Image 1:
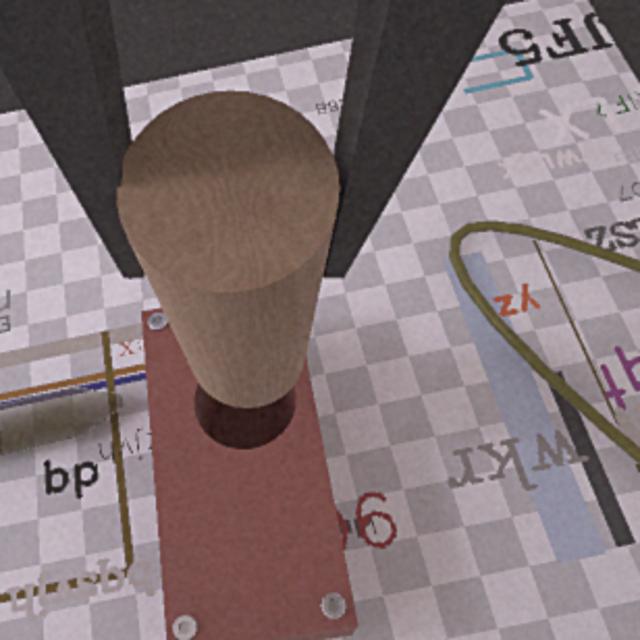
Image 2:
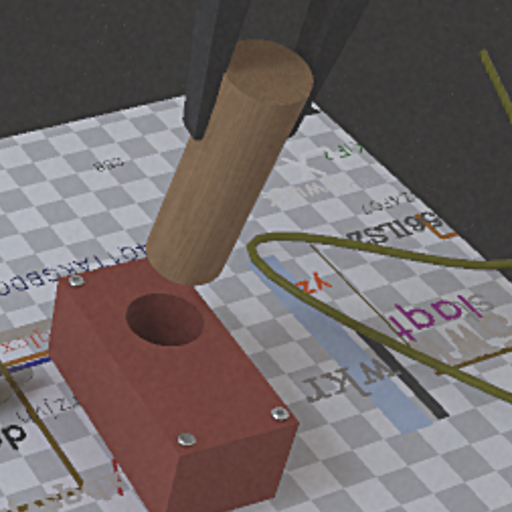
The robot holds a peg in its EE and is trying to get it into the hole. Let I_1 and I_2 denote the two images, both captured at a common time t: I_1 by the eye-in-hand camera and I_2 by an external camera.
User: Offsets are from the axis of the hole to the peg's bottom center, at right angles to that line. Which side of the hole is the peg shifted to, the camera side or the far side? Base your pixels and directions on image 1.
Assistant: The far side, 1 mm.
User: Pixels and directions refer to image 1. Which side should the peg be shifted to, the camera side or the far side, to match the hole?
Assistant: The camera side, 1 mm.
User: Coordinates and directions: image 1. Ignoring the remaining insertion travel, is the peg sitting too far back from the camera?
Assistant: Yes.
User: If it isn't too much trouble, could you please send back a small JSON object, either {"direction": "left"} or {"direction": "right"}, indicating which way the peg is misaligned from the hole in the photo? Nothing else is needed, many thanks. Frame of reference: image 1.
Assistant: {"direction": "right"}
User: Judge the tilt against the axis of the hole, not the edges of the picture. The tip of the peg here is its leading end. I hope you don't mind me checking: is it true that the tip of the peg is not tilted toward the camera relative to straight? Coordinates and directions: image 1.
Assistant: Yes
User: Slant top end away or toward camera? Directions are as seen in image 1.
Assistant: away
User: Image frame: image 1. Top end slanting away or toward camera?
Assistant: toward
